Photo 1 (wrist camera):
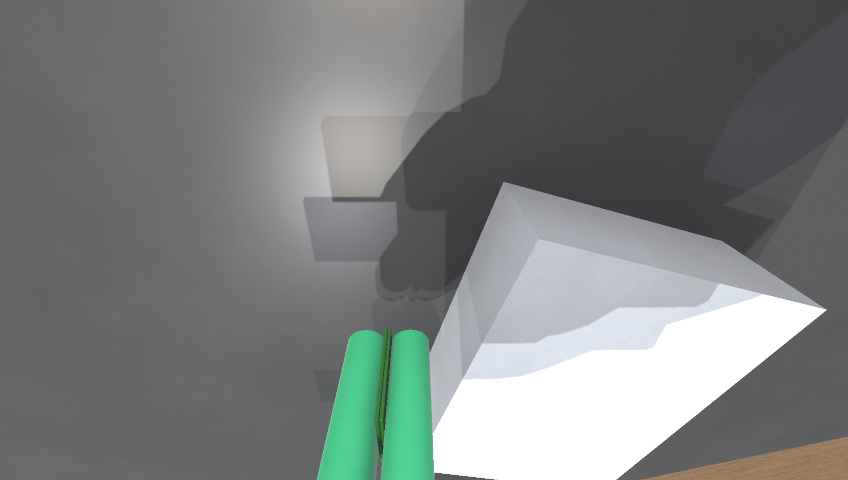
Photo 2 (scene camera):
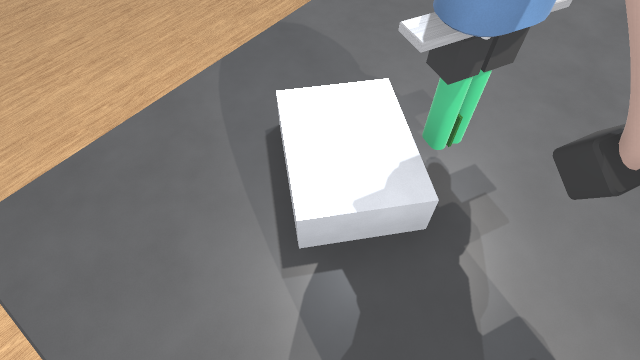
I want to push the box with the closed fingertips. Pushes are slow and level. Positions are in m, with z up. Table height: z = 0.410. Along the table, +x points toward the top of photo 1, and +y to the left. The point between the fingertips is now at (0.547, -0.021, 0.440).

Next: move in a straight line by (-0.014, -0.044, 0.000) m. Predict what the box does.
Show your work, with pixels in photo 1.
The push goes from (389, 349) to (509, 372).
In photo 1, it goes mostly right.
The center of mass is at (560, 361). Projected to the push's height, it's at (570, 384).
The push's line passes through the center of mass.
Pushing right, through the center of mass, slides it with almost no turn.
Answer: It slides along with almost no turn.

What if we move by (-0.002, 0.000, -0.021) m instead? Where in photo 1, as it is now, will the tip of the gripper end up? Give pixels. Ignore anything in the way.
(393, 311)

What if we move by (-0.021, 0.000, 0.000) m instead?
(392, 386)
